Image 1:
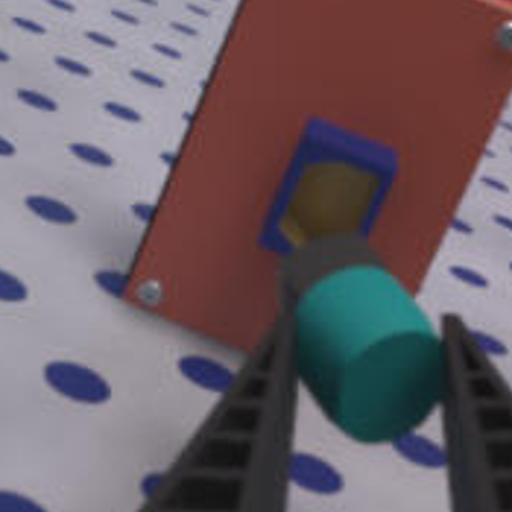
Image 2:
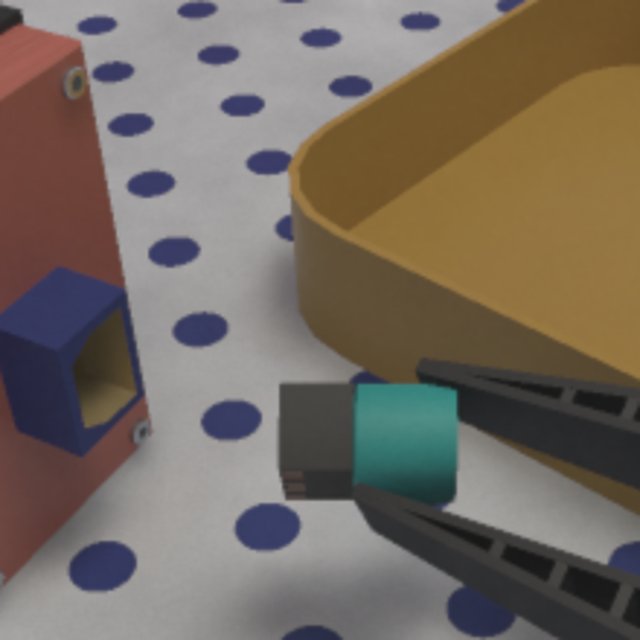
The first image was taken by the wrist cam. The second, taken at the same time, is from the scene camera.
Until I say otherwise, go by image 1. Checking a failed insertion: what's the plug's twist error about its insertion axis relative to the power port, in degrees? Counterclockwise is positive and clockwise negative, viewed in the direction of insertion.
23.0°
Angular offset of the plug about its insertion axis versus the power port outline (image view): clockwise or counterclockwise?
counterclockwise
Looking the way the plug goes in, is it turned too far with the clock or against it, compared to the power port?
Against it
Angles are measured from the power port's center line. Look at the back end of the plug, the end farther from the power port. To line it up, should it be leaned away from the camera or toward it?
Toward it
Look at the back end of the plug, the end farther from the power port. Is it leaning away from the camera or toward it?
Away
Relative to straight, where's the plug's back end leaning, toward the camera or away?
It's leaning away from the camera.
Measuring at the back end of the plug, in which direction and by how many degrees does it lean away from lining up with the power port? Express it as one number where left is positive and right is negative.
-26.9°
